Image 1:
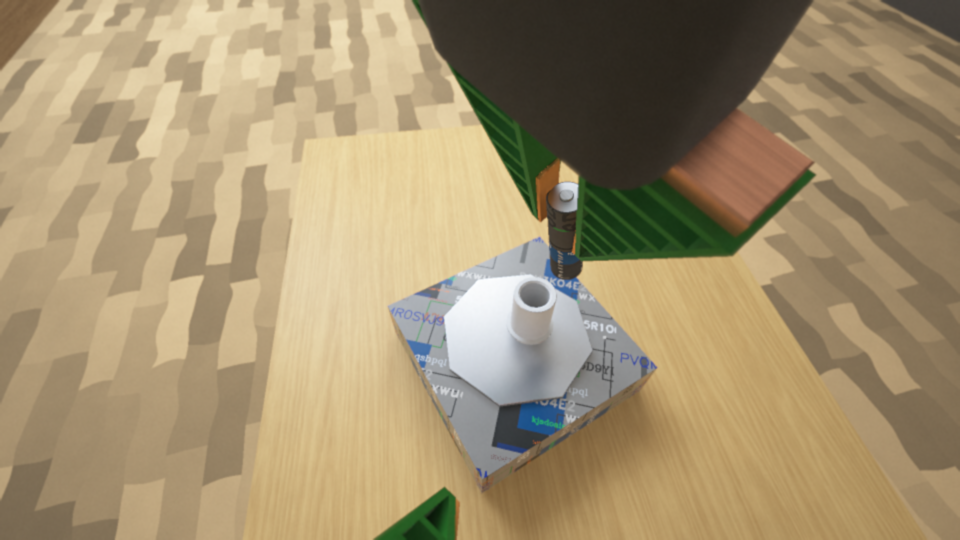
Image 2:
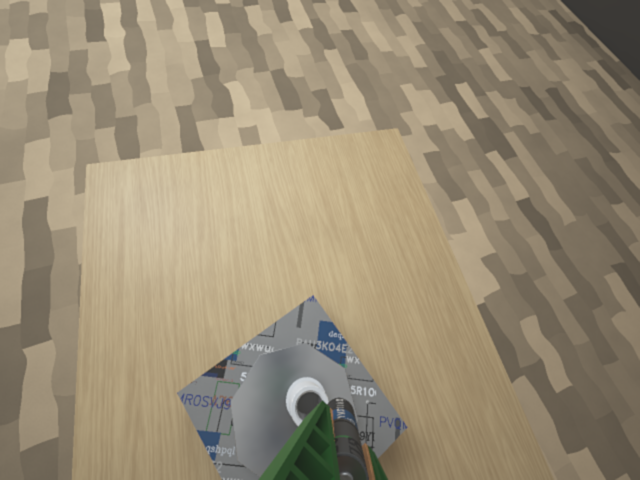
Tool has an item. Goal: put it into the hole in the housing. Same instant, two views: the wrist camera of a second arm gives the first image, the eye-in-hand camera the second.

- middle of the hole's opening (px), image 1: (535, 294)
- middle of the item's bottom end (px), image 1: (566, 266)
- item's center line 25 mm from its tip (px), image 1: (566, 235)
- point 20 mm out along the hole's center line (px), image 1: (539, 268)
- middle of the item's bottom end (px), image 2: (339, 414)
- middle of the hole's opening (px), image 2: (310, 407)
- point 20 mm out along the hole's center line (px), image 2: (314, 415)
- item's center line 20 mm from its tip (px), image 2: (340, 433)
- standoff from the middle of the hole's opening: 22.7 mm
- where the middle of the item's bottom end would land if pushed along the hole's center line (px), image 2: (331, 405)
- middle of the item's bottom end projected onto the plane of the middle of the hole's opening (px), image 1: (558, 295)

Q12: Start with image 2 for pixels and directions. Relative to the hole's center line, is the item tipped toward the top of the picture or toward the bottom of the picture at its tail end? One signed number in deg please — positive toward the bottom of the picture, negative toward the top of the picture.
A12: +9.5

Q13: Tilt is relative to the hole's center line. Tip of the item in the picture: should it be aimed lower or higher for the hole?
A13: lower

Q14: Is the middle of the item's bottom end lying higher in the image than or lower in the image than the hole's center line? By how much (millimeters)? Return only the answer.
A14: 0.6 mm higher

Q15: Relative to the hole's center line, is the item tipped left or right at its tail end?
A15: left
